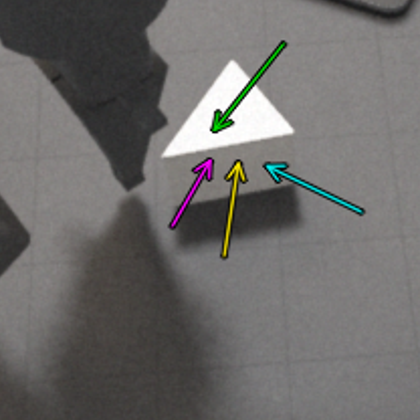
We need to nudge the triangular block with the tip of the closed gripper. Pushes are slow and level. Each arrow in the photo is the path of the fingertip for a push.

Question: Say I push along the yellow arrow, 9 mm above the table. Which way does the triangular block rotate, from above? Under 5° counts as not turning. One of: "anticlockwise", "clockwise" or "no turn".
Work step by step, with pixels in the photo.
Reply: The push goes from [224, 256] to [238, 163].
In the photo, it goes mostly up.
The center of mass is at [233, 142]. Projected to the push's height, it's at [235, 157].
The push's line passes through the center of mass.
Pushing up, through the center of mass, slides it with almost no turn.
Answer: no turn
